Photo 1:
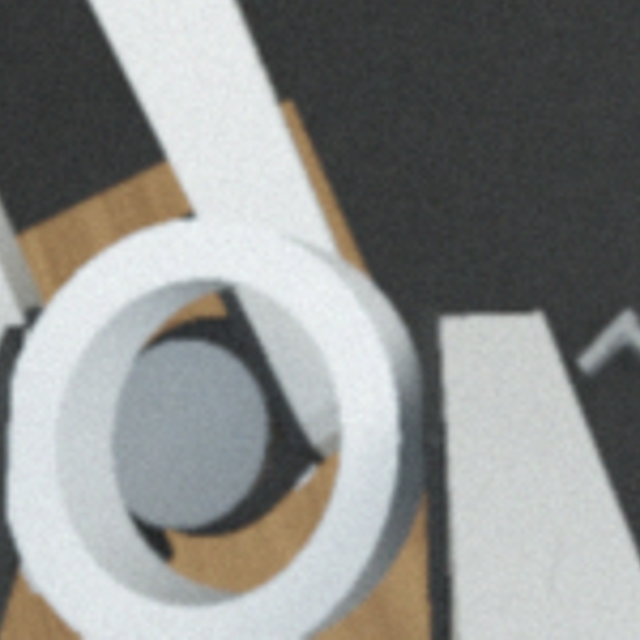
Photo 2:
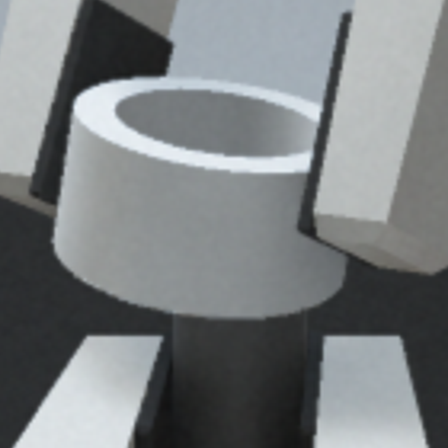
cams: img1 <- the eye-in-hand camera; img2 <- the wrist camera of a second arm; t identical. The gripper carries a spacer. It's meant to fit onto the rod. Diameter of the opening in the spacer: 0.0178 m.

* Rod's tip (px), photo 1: [182, 432]
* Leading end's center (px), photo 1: [244, 435]
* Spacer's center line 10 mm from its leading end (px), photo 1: [203, 437]
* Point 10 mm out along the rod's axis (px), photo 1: [167, 437]
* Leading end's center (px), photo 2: [199, 257]
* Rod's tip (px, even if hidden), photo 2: [240, 293]
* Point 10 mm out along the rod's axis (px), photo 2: [241, 168]
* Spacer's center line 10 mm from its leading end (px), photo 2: [217, 138]
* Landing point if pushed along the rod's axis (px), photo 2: [199, 286]
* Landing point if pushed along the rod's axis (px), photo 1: [247, 434]
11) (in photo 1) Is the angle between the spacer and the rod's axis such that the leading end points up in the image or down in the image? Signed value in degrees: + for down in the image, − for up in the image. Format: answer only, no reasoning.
1
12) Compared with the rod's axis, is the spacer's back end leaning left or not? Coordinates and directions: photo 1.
Yes
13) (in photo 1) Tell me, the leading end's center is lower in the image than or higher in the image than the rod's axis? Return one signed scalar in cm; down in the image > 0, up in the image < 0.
0.01
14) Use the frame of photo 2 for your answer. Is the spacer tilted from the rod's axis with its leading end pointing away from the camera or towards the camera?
Away
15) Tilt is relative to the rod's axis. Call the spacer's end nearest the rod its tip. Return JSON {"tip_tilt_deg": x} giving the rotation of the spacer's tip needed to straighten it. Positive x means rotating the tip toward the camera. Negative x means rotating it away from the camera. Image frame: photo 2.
{"tip_tilt_deg": 7}
